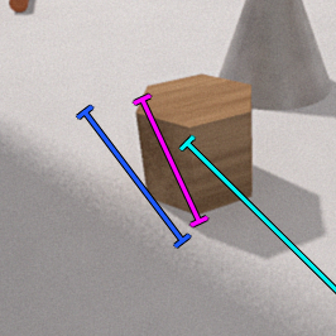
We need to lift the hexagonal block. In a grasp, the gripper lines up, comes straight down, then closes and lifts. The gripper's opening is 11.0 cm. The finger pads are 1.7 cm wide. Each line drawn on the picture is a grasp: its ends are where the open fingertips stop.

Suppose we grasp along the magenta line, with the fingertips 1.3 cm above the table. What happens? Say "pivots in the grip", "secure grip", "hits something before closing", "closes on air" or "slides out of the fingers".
secure grip
